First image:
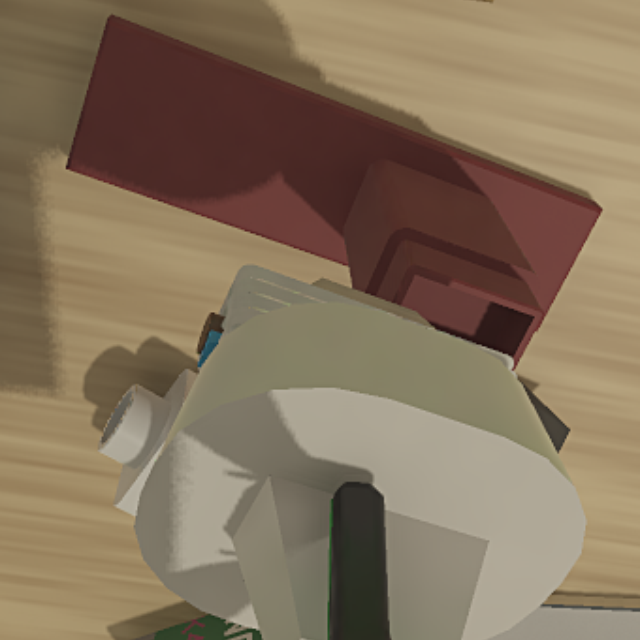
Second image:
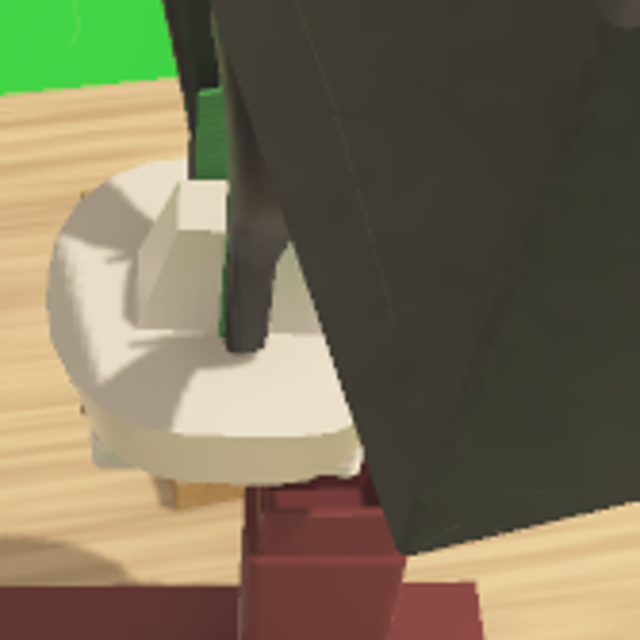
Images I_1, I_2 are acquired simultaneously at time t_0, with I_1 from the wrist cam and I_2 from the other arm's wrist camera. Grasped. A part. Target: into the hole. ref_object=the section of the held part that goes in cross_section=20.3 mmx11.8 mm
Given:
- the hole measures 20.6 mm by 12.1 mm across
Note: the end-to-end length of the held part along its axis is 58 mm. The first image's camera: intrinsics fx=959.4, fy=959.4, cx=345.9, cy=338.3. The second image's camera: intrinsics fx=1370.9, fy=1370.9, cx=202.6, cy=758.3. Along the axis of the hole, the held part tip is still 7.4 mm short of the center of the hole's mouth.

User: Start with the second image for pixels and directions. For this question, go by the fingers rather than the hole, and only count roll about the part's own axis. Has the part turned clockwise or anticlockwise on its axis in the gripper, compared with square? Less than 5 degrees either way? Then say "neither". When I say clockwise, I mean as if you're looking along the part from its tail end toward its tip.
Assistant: clockwise
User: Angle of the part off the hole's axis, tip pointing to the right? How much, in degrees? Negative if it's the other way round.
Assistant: -2
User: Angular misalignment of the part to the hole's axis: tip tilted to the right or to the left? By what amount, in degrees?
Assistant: left, 2 degrees
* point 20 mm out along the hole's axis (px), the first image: [484, 393]
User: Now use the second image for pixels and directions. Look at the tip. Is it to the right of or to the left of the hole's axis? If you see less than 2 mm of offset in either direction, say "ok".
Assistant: left
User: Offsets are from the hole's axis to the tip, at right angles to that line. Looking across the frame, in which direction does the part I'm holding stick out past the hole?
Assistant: To the left.
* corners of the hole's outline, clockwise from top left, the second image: [267, 451], [390, 450], [397, 507], [270, 508]
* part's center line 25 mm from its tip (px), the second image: [232, 362]
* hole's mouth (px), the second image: [331, 479]
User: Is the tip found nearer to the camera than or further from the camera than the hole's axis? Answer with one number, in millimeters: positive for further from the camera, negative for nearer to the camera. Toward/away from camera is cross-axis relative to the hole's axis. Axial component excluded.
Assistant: -2.3
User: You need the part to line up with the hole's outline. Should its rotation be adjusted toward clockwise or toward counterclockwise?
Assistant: It should be adjusted toward counterclockwise.
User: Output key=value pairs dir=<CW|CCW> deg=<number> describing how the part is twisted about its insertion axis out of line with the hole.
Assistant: dir=CW deg=2
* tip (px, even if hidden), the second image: [223, 450]
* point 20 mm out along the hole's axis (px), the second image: [343, 391]
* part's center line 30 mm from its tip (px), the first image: [359, 467]
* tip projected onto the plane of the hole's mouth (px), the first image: [353, 295]
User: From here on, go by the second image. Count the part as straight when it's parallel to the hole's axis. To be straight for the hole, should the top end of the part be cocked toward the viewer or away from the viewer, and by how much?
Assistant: Away from the viewer, 12°
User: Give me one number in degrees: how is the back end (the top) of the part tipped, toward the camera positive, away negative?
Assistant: +12°
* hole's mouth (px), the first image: [459, 328]
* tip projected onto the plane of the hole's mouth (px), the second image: [222, 481]
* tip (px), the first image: [357, 316]
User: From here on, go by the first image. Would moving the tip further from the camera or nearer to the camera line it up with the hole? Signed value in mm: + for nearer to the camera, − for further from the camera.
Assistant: -10.6
